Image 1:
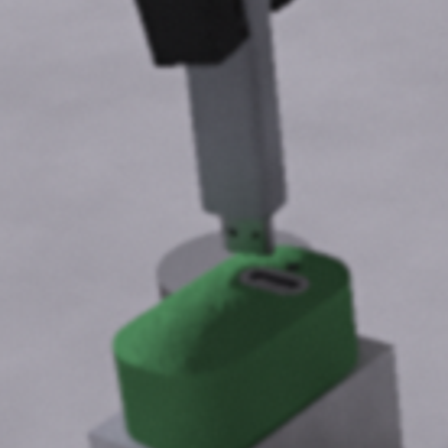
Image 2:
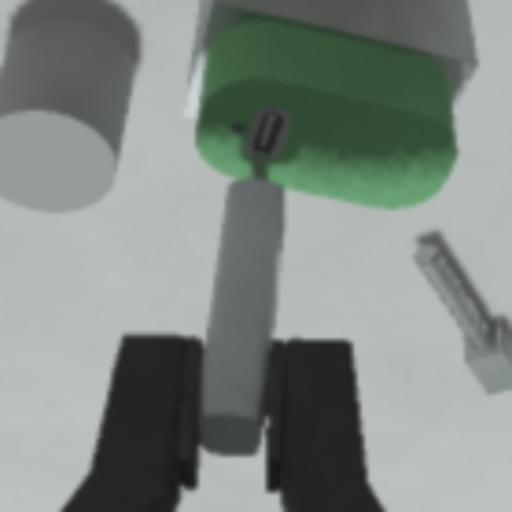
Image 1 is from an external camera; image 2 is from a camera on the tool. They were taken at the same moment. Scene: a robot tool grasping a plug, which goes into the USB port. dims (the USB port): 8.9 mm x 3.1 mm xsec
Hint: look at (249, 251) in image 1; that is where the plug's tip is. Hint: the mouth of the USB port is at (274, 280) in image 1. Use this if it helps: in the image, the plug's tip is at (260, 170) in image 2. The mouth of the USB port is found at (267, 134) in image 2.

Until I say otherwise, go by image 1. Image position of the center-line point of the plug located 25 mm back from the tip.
(232, 87)
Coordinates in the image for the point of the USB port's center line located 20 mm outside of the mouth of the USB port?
(259, 153)
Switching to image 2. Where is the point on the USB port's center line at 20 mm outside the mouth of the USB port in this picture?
(261, 236)
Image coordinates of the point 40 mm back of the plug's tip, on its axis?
(233, 401)
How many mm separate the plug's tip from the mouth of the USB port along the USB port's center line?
4 mm
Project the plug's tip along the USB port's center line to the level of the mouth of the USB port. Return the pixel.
(262, 152)
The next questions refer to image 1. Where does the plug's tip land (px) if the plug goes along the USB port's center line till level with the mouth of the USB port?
(252, 275)
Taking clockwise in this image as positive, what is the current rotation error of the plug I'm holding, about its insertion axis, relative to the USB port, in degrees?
-14°
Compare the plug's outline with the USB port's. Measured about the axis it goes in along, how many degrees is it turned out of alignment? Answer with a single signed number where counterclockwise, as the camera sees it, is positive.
+14 degrees
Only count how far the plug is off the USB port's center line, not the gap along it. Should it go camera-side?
Yes.
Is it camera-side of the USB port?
No.
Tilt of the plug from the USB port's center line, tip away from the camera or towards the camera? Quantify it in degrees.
towards, 2°
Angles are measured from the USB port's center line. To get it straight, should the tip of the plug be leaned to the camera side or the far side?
Lean it 2° to the far side.
